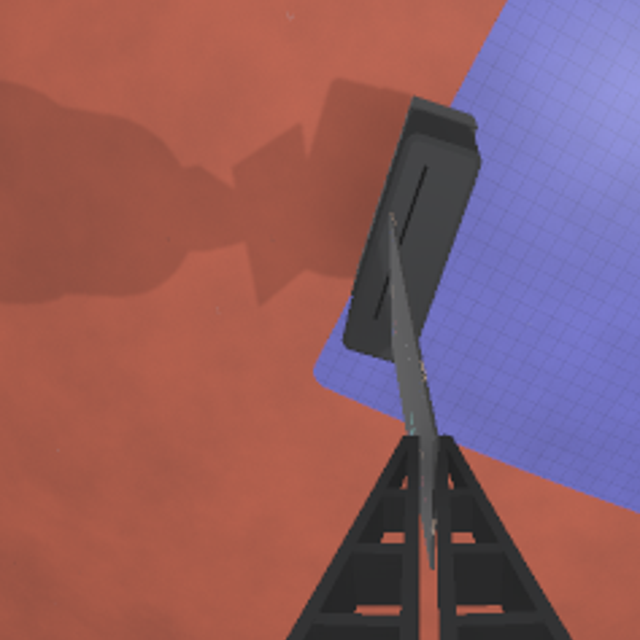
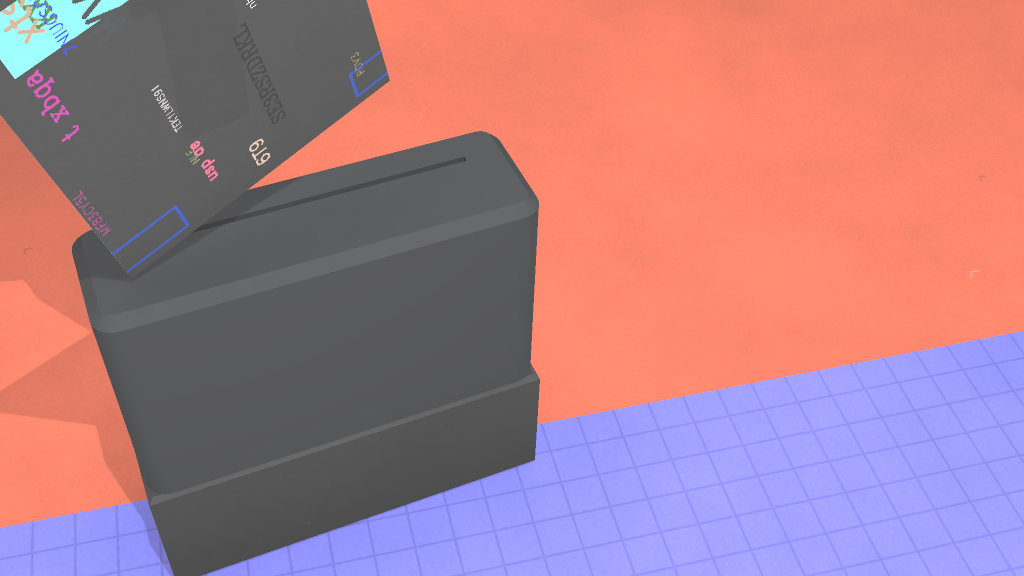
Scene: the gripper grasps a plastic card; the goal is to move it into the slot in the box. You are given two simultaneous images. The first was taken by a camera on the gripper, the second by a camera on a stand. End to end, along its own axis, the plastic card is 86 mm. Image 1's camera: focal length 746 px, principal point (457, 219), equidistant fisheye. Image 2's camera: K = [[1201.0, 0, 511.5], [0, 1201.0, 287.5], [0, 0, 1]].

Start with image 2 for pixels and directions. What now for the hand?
Tilt the plastic card's rear end 10° right and 15° away from the camera, pivoting on its tip. Twist it 18° clockwise, as seen from its rear end. Shift the plastic card 8.7 mm right and 2.4 mm away from the camera. Then slide it straight in.
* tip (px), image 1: (392, 281)
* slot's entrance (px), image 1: (399, 245)
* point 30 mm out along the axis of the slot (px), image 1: (395, 281)
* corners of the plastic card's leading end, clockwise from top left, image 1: (389, 211), (392, 211), (394, 342), (391, 342)
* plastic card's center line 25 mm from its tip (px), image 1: (401, 335)
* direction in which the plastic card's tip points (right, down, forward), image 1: [-0.17, -0.54, 0.82]
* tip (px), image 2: (264, 175)
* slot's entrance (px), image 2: (319, 196)
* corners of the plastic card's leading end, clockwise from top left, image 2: (136, 269), (380, 83), (384, 86), (139, 273)
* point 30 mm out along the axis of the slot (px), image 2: (301, 53)
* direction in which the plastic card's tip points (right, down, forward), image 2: [0.09, 0.45, 0.89]
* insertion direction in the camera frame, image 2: [-0.02, 0.69, 0.73]
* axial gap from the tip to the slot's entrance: 8.5 mm
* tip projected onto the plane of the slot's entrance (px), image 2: (270, 212)
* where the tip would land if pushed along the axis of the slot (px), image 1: (393, 271)
